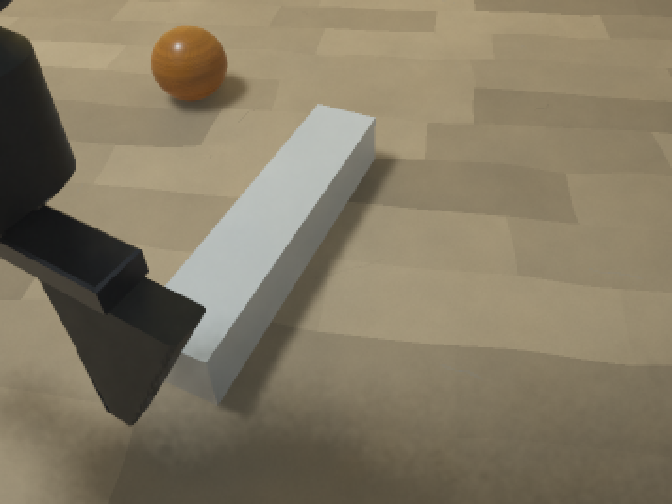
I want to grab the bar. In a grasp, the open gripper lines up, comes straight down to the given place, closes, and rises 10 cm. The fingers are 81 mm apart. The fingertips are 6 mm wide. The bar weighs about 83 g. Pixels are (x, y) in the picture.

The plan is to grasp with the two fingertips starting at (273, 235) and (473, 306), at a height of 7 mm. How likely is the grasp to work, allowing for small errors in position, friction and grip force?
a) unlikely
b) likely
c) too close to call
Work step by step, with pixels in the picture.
Way in: a finger hits the bar at (266, 208).
Answer: a
